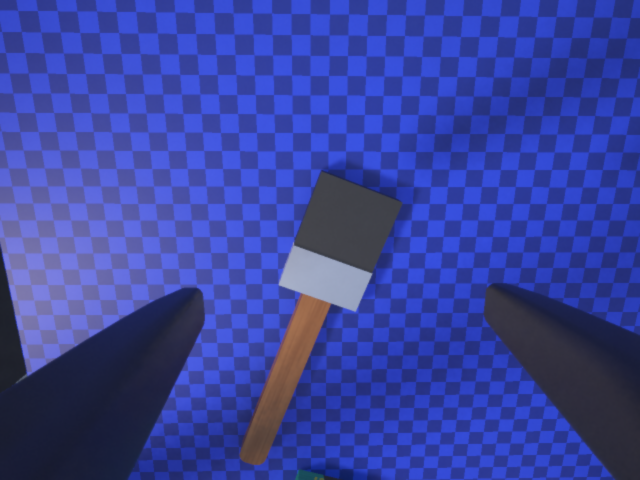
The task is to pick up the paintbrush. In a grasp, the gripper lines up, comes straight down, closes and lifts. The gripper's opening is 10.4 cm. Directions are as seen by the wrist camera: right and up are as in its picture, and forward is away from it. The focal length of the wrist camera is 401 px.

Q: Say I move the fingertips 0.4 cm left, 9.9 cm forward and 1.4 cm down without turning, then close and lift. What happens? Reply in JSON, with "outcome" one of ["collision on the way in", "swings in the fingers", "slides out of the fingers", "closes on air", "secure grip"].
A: {"outcome": "secure grip"}

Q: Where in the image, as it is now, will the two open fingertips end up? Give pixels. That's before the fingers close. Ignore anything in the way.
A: (243, 302) and (412, 300)

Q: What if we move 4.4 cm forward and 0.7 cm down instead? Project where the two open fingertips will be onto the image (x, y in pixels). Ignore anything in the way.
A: (230, 305) and (447, 302)

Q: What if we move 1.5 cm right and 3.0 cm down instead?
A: (245, 386) and (525, 380)

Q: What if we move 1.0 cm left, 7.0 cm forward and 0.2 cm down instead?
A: (223, 287) and (414, 284)

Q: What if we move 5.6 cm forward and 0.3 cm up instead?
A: (236, 282) and (440, 279)
